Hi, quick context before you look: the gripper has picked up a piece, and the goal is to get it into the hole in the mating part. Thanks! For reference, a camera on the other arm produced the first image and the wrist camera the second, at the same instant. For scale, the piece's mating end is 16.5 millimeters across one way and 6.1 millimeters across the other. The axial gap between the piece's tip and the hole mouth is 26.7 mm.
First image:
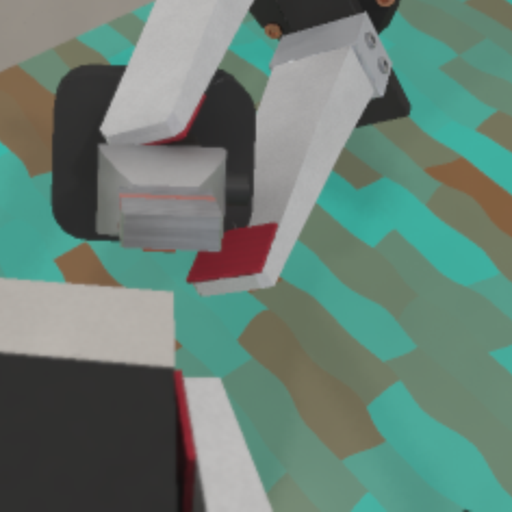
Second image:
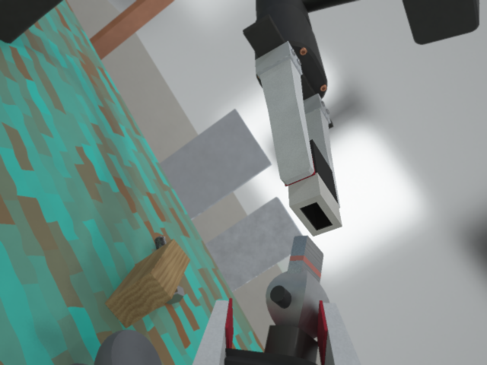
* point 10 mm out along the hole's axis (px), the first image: [80, 289]
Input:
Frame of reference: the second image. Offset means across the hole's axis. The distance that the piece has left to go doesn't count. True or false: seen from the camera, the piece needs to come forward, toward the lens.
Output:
False
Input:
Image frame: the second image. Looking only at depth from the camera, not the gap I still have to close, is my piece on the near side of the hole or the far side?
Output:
It's on the near side.
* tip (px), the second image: [309, 244]
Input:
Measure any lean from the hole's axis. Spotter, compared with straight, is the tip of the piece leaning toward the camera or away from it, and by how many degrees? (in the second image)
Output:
Toward the camera, 9°
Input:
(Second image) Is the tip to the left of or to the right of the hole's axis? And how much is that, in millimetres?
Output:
4.6 mm left
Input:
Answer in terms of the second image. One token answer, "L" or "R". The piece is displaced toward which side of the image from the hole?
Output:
L
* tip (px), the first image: [171, 232]
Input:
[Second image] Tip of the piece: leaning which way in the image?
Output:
Right
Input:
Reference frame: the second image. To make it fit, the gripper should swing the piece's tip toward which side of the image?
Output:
Left
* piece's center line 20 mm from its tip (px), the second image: [301, 289]
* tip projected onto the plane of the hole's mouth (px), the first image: [172, 338]
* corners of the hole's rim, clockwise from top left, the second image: [300, 208], [316, 202], [332, 224], [316, 230]
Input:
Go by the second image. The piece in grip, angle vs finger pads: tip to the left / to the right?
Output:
right
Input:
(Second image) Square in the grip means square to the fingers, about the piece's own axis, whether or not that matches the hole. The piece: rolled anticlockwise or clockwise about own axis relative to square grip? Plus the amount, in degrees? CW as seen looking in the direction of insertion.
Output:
31° anticlockwise
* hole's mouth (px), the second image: [316, 216]
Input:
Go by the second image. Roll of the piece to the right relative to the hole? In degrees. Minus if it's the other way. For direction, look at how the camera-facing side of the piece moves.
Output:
+1
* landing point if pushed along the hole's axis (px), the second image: [304, 199]
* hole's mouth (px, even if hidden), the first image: [75, 332]
